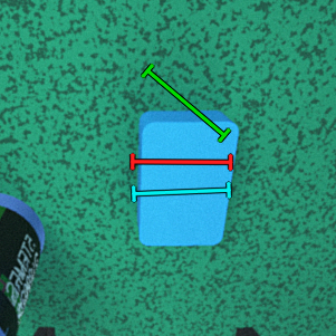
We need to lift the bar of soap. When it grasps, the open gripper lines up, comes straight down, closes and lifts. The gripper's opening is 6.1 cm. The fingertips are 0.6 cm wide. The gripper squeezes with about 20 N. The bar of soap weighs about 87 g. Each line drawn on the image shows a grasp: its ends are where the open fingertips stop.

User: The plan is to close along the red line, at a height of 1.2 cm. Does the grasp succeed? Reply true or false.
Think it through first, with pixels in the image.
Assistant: Open fingertips: (132, 161) and (230, 162)
Way in: clear.
The fingers overlap it by 1.2 cm from their tips.
Width at the pads: 5.3 cm
Once gripped, the pads press on it head-on.
Weight: about 87 g
Center of mass: (181, 180), 1.3 cm horizontally from the middle of where it's gripped
The pads can hold that.
Answer: true
